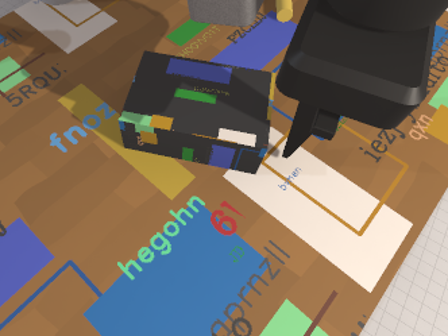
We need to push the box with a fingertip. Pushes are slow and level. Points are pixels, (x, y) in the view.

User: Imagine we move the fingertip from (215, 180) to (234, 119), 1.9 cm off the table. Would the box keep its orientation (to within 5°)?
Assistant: No

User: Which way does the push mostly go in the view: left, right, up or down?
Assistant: up
